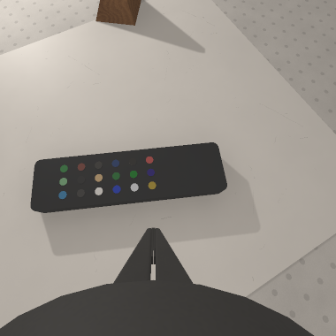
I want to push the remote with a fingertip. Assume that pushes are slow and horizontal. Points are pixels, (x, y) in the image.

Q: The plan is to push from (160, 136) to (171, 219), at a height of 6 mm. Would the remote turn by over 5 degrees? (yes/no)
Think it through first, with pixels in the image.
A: In the image, it goes mostly down.
The center of mass is at (130, 176).
The push's line passes right of the center of mass.
Pushing down, right of the center of mass, turns it clockwise.
Answer: yes
